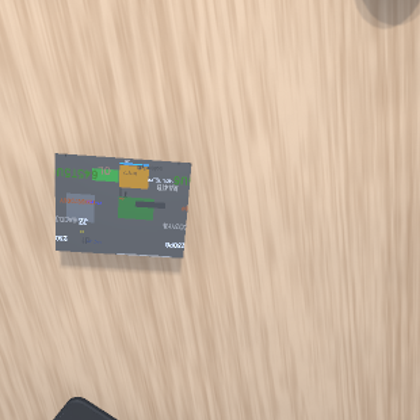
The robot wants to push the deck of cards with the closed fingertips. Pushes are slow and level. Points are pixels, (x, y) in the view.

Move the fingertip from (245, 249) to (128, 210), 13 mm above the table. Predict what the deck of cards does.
It slides along with almost no turn.
